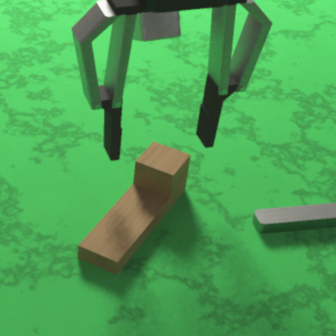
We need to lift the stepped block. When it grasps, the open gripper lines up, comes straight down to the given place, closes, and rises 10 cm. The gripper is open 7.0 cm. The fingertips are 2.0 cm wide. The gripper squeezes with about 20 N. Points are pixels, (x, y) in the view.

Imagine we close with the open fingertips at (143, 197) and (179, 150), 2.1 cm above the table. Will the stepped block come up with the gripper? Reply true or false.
true
